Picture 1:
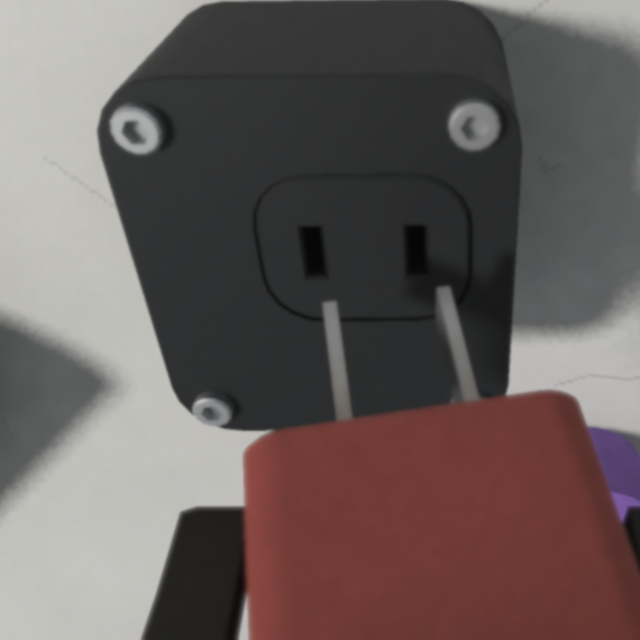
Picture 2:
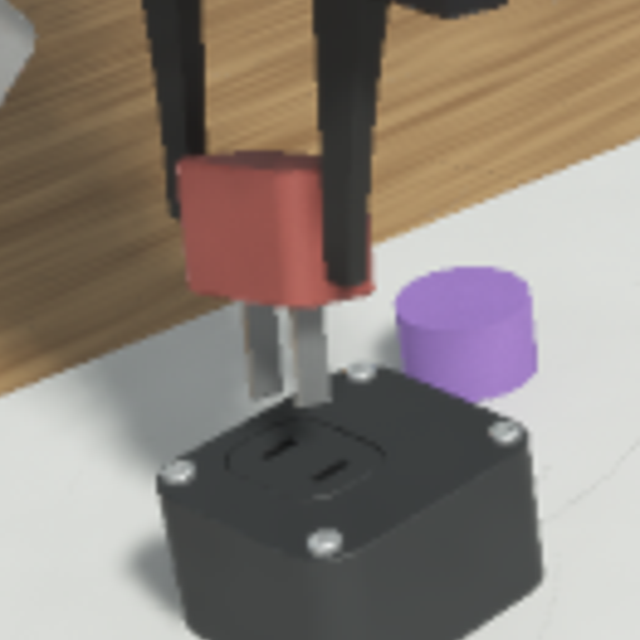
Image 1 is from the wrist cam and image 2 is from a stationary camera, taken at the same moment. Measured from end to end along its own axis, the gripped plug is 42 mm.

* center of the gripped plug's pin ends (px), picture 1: (387, 309)
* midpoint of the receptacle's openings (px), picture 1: (365, 252)
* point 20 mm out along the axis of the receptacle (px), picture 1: (349, 357)
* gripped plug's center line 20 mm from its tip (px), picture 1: (416, 465)
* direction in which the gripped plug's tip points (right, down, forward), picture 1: [-0.19, -0.77, 0.61]
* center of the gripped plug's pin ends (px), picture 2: (290, 401)
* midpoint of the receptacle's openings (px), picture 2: (304, 458)
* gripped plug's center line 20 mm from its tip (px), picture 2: (280, 287)
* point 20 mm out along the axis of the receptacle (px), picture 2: (287, 358)
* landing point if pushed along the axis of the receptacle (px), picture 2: (298, 449)
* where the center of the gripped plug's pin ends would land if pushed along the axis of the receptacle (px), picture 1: (391, 263)
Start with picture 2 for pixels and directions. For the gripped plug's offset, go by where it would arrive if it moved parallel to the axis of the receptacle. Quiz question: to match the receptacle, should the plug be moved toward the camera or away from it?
Toward it
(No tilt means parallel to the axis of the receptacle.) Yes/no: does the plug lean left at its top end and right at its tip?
no
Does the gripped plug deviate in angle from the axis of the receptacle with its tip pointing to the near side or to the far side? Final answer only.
near side
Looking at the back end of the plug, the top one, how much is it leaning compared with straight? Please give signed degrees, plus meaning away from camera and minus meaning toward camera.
+17.3°
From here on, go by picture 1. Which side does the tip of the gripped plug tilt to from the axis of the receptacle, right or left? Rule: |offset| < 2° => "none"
left
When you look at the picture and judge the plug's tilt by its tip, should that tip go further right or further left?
The tip should go further right.
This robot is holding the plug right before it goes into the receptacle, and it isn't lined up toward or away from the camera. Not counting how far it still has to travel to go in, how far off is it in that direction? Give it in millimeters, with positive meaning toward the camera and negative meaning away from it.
-1 mm
